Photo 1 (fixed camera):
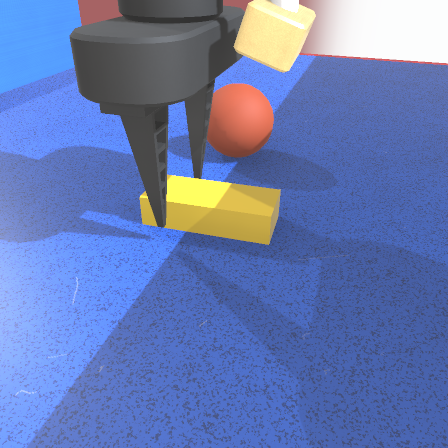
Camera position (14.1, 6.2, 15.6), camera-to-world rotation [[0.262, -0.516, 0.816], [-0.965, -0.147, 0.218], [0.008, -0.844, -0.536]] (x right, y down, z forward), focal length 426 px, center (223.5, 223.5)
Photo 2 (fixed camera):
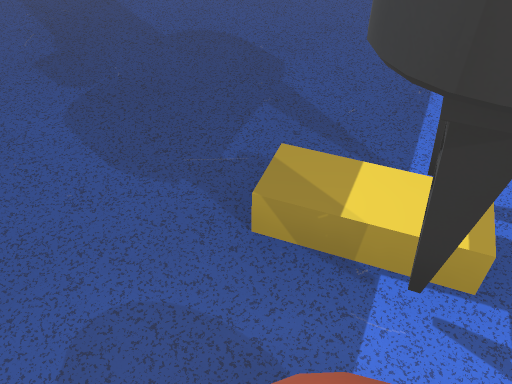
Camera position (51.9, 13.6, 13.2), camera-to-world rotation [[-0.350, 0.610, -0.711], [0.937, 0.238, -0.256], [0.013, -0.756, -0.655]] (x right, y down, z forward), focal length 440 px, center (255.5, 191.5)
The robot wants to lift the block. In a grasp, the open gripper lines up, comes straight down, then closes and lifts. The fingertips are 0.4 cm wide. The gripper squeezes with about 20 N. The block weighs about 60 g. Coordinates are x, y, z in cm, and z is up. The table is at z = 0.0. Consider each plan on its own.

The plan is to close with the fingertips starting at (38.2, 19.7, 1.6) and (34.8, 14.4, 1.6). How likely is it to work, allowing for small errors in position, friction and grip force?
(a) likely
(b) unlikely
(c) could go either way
b

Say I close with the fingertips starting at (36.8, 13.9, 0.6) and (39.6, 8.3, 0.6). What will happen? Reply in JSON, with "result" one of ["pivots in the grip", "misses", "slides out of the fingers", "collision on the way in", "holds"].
{"result": "collision on the way in"}

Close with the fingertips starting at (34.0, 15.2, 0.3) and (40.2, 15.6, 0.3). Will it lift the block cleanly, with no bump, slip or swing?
Yes.

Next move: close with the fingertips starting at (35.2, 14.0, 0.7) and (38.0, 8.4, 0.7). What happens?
It slips out as the fingers close.

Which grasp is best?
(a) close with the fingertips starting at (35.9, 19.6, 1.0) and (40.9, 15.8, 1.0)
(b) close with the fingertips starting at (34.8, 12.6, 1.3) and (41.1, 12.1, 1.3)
(b)
